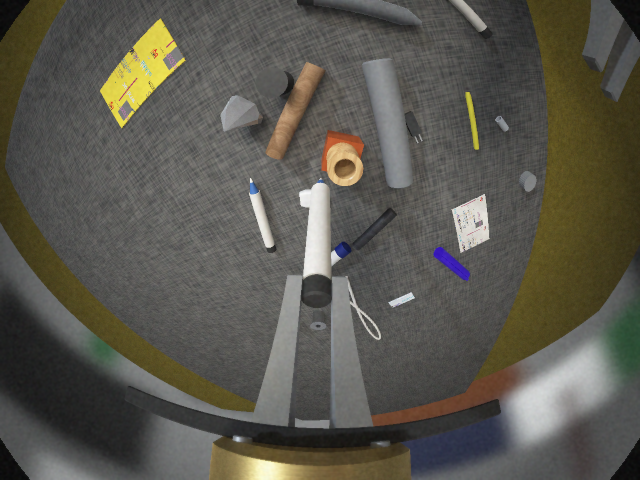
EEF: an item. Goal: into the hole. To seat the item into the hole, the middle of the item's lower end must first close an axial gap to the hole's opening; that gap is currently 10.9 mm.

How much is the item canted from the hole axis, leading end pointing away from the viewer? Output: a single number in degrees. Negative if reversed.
-5
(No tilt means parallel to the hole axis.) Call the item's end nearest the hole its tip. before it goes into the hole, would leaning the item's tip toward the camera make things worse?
yes
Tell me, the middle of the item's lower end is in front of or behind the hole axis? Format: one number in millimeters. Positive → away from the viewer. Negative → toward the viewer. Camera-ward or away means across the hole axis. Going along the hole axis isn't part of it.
+1
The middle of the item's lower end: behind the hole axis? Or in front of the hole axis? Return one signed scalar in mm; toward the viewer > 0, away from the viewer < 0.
-1
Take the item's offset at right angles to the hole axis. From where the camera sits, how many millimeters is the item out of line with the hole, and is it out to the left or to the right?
19 mm, to the left
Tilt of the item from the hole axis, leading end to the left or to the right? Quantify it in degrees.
1° right
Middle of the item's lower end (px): (320, 178)
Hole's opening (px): (345, 169)
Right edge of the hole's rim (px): (356, 168)
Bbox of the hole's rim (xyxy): [334, 159, 356, 179]
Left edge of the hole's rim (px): (334, 170)
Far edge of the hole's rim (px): (346, 179)
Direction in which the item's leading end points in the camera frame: [0.02, -0.68, 0.73]
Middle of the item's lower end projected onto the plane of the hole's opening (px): (321, 173)
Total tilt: 5°
